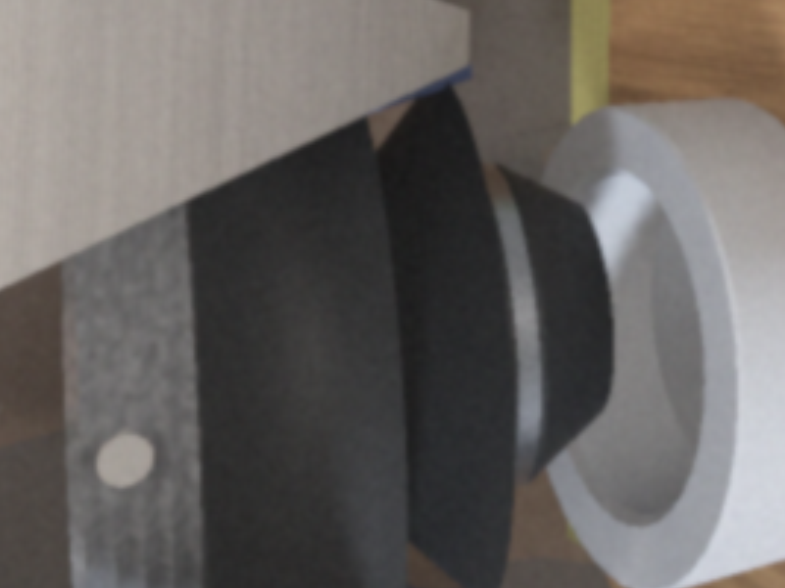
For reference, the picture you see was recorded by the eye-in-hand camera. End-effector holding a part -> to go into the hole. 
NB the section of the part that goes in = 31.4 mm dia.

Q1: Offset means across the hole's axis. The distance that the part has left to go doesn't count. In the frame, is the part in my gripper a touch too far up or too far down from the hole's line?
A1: up
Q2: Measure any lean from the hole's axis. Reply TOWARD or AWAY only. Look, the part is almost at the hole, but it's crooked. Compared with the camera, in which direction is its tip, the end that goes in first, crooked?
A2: TOWARD
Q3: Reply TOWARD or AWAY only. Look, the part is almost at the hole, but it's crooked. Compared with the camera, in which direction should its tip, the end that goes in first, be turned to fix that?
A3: AWAY
